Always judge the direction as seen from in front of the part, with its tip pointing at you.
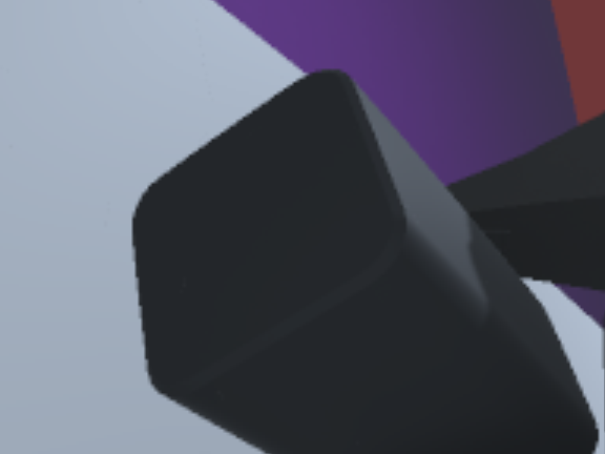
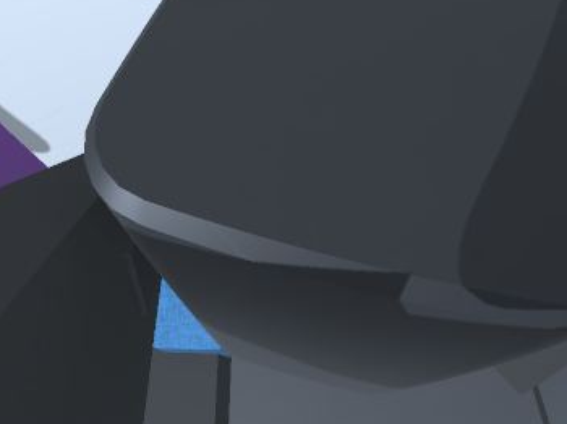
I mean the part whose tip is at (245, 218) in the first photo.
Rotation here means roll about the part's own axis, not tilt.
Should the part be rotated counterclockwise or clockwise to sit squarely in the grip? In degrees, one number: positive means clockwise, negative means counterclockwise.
19
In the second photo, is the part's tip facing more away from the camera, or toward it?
away
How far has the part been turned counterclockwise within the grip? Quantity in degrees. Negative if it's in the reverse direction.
19
